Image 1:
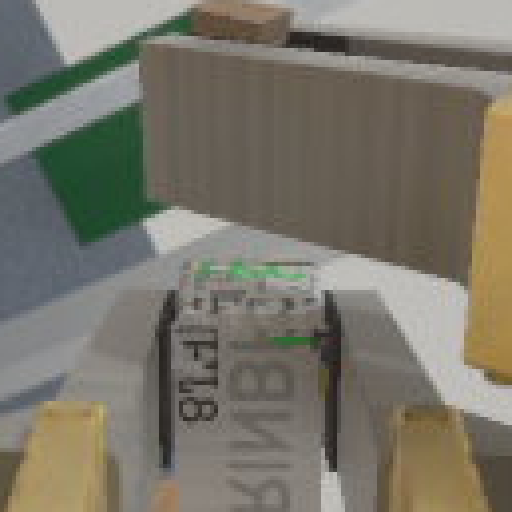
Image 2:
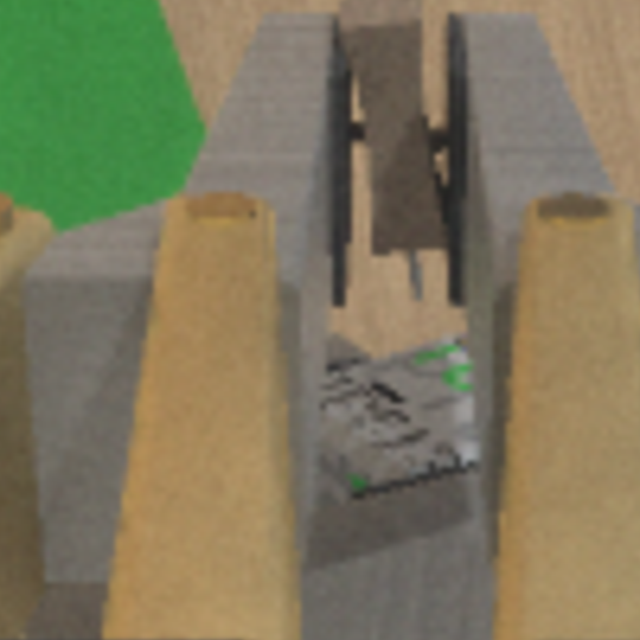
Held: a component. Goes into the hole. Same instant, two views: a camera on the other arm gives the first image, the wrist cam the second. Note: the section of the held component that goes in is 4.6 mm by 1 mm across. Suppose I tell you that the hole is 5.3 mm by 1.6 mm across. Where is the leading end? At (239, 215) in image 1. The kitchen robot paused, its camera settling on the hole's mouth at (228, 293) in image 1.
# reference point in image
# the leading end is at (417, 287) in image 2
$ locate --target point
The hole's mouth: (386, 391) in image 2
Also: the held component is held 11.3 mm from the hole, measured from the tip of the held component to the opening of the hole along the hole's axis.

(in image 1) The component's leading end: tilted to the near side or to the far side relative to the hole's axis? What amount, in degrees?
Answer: far side, 9.0°
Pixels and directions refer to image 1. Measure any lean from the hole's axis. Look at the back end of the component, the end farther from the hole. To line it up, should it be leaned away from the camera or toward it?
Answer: Away
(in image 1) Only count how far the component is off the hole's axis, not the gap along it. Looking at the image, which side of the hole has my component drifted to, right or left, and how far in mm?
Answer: Right, 1.7 mm
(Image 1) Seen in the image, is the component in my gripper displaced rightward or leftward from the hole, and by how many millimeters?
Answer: Rightward, 1.7 mm
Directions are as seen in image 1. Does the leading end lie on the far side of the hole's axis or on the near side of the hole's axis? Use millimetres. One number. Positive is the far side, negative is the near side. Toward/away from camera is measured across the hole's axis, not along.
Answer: 2.4
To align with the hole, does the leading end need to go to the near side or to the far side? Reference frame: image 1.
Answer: near side
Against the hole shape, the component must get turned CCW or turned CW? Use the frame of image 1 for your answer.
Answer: CCW
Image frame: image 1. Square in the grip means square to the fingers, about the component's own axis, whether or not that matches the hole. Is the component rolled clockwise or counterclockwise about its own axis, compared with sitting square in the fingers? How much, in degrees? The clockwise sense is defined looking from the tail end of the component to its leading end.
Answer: Can't tell exactly from this view: somewhere between 13.0° clockwise and 25.0° counterclockwise. I'd look again from closer, or from another side.
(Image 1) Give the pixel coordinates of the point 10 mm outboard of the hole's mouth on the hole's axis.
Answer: (228, 229)
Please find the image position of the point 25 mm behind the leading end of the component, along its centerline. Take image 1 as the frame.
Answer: (240, 46)
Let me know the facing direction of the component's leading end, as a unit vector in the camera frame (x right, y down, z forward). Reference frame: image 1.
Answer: [0.00, 0.83, 0.56]
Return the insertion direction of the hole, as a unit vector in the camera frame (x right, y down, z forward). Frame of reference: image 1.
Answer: [-0.01, 0.91, 0.42]
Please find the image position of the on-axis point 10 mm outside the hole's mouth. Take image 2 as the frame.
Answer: (387, 300)
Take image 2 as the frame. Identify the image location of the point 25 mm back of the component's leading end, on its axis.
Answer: (387, 51)
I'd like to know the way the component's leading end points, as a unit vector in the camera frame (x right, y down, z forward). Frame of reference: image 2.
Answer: [0.12, 0.90, 0.42]
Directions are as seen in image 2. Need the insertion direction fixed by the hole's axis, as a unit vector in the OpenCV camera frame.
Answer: [-0.01, 0.94, 0.33]
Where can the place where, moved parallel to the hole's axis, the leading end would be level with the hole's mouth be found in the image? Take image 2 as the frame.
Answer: (416, 391)
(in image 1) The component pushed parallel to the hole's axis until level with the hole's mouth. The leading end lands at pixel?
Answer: (239, 287)
